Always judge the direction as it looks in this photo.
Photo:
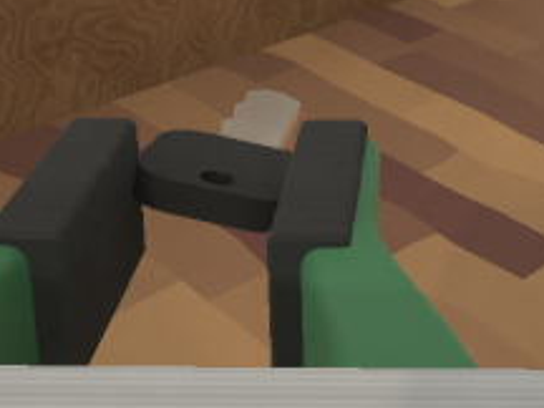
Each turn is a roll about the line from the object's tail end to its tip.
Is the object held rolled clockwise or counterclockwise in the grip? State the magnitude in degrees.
12° clockwise

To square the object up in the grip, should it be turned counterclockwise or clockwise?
counterclockwise
